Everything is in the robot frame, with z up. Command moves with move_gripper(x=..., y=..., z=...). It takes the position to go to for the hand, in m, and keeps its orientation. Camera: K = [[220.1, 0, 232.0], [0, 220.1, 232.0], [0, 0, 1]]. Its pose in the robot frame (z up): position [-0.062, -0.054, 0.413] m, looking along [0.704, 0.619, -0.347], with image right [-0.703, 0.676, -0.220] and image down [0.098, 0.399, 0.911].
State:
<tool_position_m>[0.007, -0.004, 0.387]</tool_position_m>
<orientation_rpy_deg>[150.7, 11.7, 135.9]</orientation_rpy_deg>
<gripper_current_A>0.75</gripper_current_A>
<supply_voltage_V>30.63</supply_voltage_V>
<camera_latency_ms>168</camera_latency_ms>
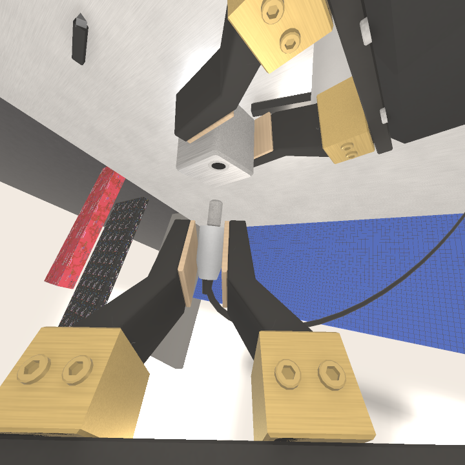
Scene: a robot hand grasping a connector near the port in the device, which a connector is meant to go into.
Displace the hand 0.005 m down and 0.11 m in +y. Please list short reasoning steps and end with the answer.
Now at [0.007, -0.004, 0.387]
Move by [0.000, 0.110, -0.005]
x: 0.007 + 0.000 = 0.007
y: -0.004 + 0.110 = 0.106
z: 0.387 - 0.005 = 0.382
=> move_gripper(x=0.007, y=0.106, z=0.382)
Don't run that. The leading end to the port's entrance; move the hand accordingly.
move_gripper(x=0.007, y=-0.008, z=0.372)
